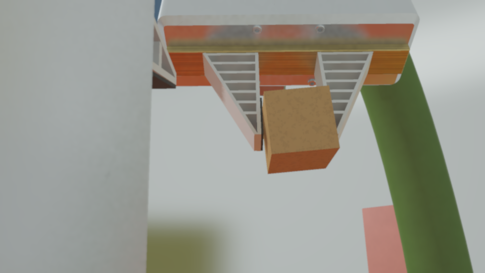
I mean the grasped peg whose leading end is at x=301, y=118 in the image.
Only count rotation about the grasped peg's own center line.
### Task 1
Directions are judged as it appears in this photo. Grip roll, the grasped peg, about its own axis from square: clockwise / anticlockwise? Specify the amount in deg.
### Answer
5.2° anticlockwise

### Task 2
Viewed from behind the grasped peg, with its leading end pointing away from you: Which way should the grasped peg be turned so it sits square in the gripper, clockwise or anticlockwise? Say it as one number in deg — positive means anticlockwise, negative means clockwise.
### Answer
5.2

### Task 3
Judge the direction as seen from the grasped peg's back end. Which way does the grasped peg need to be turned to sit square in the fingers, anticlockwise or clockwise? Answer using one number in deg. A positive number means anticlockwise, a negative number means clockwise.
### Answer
5.2

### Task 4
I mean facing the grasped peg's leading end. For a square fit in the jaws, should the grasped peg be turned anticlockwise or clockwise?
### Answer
Clockwise
